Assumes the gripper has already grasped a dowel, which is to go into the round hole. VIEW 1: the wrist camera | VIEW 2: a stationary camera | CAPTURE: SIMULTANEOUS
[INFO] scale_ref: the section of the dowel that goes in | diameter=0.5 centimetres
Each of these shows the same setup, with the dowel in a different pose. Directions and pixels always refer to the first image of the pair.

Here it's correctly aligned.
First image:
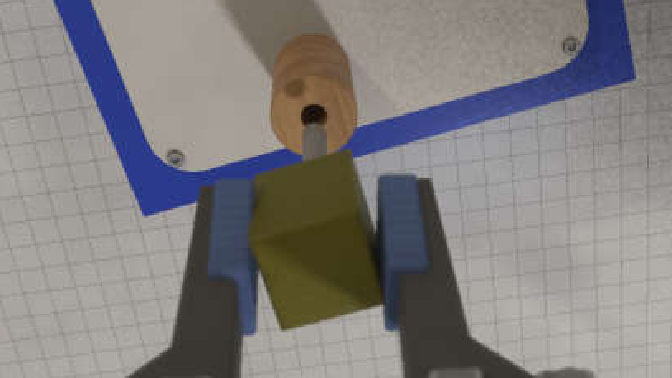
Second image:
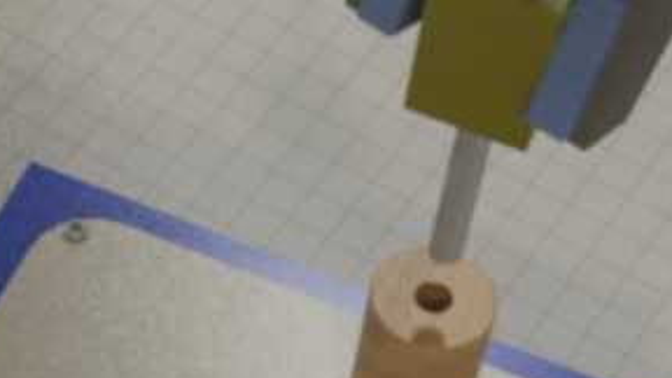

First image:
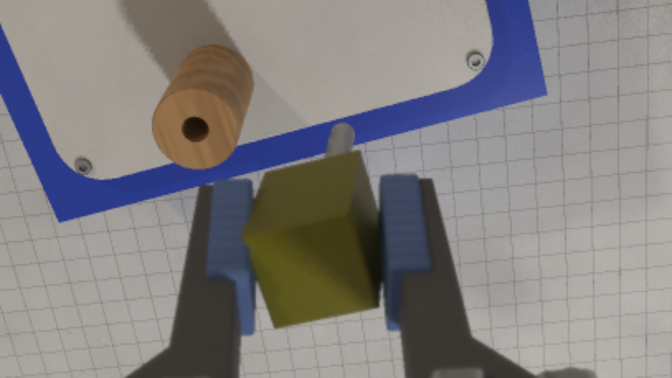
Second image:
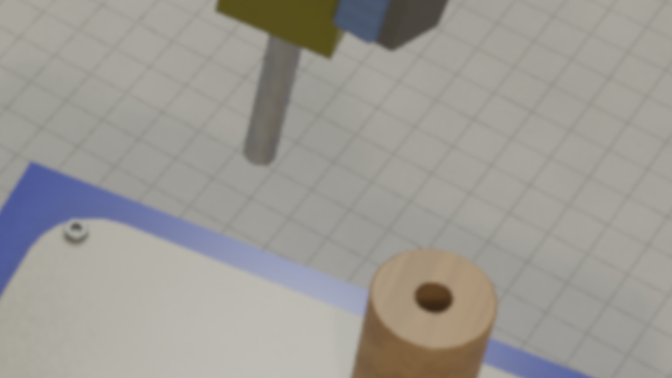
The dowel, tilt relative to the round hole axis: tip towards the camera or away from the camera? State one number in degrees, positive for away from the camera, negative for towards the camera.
-1.0

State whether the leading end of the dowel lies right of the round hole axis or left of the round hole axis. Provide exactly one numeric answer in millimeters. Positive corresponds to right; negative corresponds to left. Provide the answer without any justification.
30.2
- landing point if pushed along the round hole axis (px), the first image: x=343, y=119
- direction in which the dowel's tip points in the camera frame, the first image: [0.09, -0.43, 0.90]

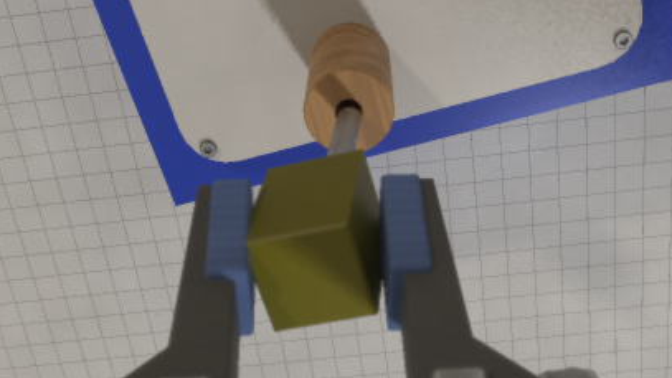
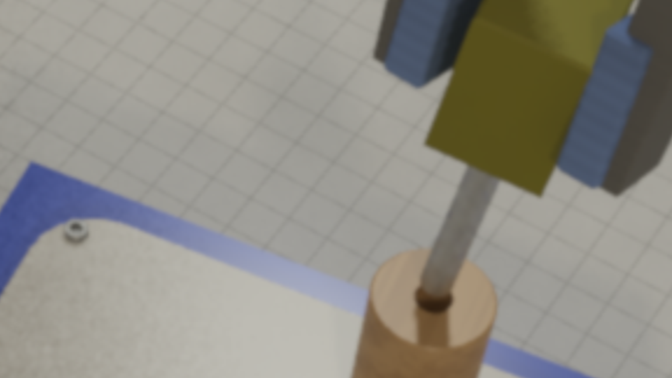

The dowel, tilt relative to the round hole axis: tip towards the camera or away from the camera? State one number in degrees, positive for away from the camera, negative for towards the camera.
-3.2

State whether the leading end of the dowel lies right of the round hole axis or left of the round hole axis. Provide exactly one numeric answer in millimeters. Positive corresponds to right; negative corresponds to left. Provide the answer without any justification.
0.2
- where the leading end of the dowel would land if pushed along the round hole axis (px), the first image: x=349, y=112
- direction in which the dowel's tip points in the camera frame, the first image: [0.11, -0.51, 0.86]
